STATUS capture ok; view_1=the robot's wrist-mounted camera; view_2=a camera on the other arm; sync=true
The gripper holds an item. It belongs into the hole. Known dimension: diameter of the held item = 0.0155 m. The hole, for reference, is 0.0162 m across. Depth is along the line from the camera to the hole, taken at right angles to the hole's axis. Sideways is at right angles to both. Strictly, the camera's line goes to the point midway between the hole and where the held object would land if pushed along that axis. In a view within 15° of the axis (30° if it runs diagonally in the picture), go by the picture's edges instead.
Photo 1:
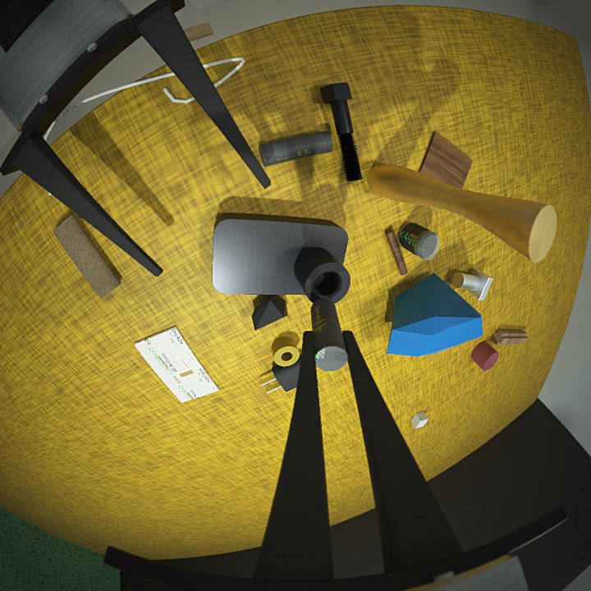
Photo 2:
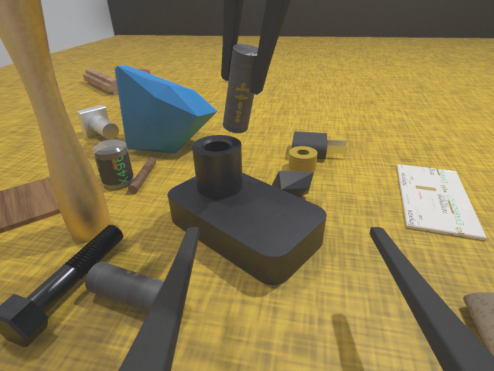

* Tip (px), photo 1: (323, 310)
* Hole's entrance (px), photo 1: (328, 285)
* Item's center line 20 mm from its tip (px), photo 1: (326, 328)
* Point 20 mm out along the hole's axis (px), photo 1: (340, 300)
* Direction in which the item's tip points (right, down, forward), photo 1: [0.00, -0.46, 0.89]
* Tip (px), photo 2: (235, 126)
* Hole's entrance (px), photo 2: (216, 144)
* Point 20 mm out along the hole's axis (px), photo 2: (214, 113)
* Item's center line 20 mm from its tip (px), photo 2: (240, 96)
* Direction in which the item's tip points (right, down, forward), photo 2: [-0.16, 0.74, 0.65]
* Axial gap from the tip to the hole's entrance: 9.2 mm
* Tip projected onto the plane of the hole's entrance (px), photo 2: (235, 140)
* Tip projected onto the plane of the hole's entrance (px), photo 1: (318, 302)

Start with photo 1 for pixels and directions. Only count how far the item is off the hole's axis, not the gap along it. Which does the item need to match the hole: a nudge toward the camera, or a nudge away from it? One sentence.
It needs a nudge toward the camera.

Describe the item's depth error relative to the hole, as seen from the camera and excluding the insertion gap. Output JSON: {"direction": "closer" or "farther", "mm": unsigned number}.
{"direction": "farther", "mm": 6.6}

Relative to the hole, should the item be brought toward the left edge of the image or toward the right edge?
It should be brought toward the right edge.

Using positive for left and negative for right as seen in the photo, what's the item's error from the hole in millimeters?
+11.3 mm

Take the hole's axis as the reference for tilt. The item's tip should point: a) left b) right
a

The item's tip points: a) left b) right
b

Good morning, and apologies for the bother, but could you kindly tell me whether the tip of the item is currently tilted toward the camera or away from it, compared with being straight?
Away

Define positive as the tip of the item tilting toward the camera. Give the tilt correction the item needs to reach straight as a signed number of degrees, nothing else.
9

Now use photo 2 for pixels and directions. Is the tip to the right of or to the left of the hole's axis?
Right
